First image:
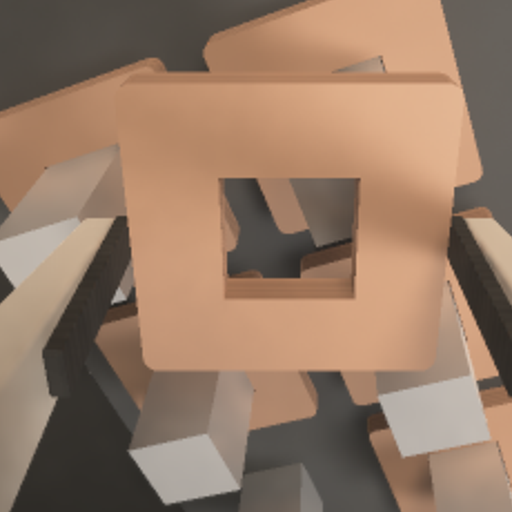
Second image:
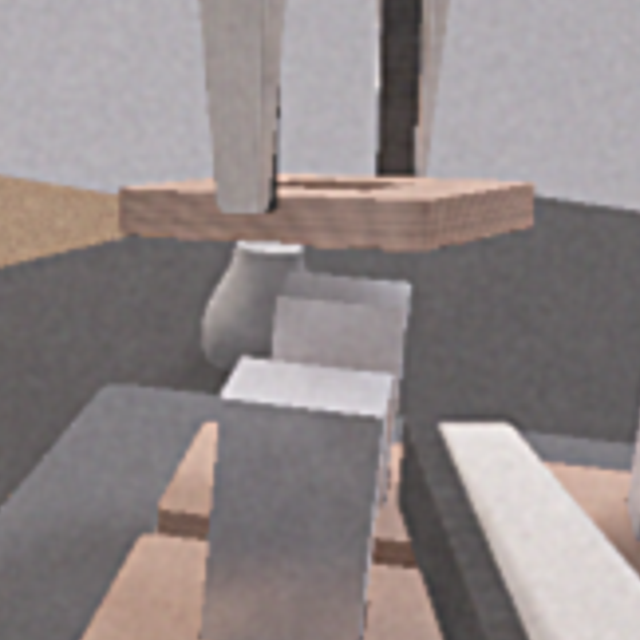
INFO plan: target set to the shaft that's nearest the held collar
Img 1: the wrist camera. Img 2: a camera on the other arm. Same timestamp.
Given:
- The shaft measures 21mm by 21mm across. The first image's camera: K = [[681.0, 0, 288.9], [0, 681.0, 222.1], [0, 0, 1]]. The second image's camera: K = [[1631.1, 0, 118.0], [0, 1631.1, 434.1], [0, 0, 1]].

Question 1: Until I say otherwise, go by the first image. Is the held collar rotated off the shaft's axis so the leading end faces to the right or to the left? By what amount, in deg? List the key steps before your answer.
Leading end at (289, 222)
10 mm back along its center line: (289, 249)
If it were straight, that would be at (286, 255)
The difference has a component of 3.3 px to the right
At about 6.37 px/mm, that's 3.3 / 6.37 = 0.5 mm
Its back end leans asin(0.5 / 10) = 3° that way, so its leading end points to the left
Answer: Left, 3 degrees
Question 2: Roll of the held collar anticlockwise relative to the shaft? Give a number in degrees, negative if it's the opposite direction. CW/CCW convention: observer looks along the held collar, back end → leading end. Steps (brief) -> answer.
Across its leading end, its midline runs from (139, 222) to (439, 222)
Matched to the shaft, that would run from (152, 267) to (435, 174)
So it's rolled about 20° clockwise
Answer: -20
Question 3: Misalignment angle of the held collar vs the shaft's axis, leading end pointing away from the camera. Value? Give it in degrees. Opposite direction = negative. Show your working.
If it were straight, the held collar would be seen about 31° from end-on
It's seen about 25° from end-on
Its back end leans 31 - 25 = 6° nearer to the camera, so its leading end points further from the camera
Answer: 6
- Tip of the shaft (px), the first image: (352, 186)
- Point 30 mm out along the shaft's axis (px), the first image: (357, 283)
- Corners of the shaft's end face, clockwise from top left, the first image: (278, 153), (392, 118), (422, 217), (316, 247)
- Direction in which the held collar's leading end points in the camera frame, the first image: [0.00, -0.42, 0.91]
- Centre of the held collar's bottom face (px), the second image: (331, 230)
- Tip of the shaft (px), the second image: (346, 289)
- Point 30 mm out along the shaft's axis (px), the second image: (365, 110)
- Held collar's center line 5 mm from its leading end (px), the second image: (331, 198)
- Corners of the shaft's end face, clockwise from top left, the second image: (291, 271), (411, 283), (406, 309), (277, 296)
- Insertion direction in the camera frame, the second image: [-0.06, 0.95, 0.31]
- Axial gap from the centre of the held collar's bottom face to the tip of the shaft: 11.7 mm
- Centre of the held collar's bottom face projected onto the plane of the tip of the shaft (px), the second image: (323, 301)
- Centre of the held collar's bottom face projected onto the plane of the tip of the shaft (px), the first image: (292, 189)
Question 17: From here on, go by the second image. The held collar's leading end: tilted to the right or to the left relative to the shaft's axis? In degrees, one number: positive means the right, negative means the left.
4
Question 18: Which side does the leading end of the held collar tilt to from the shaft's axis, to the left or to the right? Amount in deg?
Right, 4 degrees
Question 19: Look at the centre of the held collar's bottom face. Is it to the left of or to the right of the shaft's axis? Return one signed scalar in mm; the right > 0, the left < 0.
-3.5
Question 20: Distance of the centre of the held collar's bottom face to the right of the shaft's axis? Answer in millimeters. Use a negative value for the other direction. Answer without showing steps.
-3.5
